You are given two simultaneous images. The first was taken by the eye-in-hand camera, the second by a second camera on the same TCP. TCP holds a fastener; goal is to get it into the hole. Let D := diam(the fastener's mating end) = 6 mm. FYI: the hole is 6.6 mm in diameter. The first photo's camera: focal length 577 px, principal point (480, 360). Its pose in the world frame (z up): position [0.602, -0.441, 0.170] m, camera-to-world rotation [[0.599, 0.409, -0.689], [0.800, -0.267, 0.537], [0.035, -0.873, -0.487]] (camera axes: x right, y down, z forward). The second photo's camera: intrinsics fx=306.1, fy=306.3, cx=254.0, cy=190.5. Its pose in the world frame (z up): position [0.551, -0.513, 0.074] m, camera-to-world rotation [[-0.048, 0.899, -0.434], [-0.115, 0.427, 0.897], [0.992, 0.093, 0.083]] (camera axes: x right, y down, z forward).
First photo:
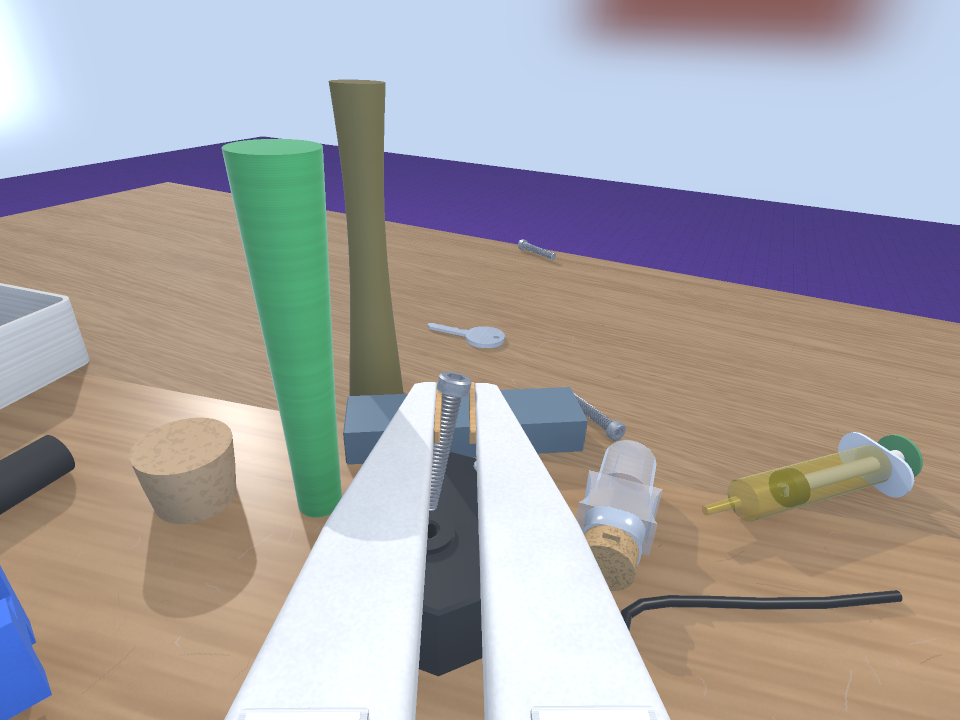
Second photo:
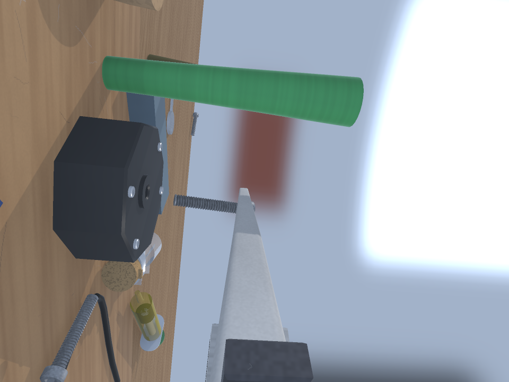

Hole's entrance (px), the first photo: (427, 529)
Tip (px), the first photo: (427, 506)
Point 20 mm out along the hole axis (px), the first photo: (426, 480)
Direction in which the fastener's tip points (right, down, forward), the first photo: [-0.22, 0.94, 0.26]
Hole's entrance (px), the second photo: (147, 192)
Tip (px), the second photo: (174, 199)
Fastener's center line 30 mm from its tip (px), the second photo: (232, 207)
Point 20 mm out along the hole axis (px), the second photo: (188, 195)
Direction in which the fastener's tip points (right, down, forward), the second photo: [-0.92, -0.14, -0.37]
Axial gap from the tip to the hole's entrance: 14.0 mm
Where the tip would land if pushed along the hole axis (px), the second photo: (145, 197)
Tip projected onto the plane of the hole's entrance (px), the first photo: (427, 539)
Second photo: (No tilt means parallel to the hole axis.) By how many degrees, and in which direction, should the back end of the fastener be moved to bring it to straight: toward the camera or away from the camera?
17°, toward the camera
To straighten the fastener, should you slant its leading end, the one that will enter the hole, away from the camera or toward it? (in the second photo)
away
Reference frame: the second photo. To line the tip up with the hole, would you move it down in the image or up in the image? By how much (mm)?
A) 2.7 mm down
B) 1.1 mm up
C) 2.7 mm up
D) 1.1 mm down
C
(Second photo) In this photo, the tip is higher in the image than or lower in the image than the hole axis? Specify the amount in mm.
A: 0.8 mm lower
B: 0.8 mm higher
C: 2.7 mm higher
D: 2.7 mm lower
D
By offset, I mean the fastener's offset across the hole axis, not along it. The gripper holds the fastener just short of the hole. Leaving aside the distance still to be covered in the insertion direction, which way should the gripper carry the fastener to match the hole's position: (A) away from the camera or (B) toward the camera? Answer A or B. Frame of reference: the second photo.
A
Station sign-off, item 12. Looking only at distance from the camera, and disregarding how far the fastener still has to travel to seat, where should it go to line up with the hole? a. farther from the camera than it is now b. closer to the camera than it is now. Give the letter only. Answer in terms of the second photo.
a
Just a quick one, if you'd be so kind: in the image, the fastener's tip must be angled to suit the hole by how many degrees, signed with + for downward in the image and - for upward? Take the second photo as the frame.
+3°
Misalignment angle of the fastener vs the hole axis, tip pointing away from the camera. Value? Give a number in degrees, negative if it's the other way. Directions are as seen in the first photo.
-12
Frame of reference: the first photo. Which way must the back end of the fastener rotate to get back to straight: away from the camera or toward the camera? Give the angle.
Toward the camera, 12°
